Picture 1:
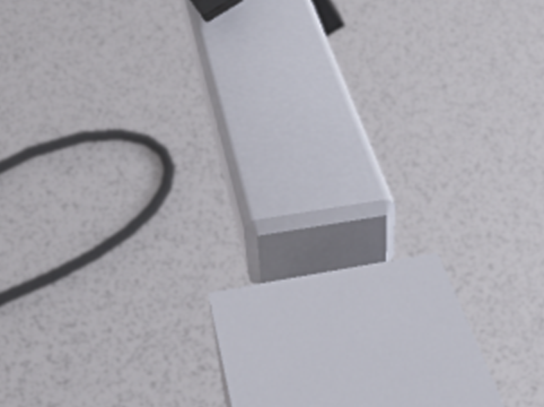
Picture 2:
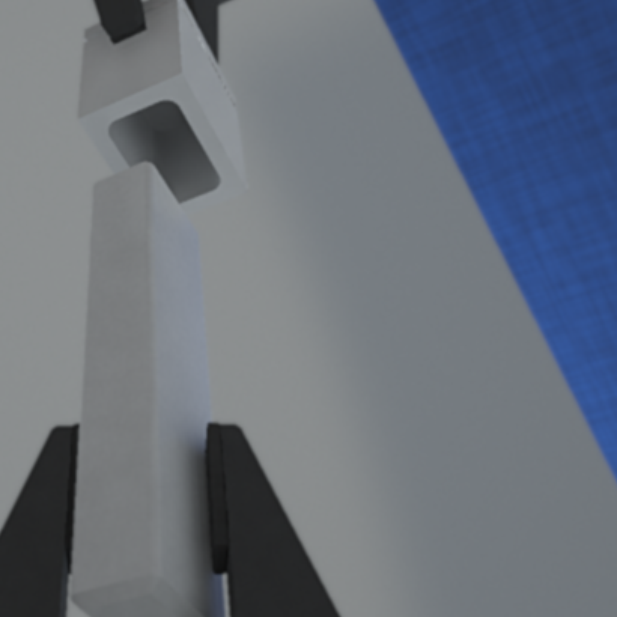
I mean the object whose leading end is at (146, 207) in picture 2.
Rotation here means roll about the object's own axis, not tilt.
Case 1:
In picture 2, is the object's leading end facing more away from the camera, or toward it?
Away
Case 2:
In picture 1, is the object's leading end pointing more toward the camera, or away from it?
Toward
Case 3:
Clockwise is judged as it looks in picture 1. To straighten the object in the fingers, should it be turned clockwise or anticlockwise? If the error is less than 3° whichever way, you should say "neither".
Anticlockwise
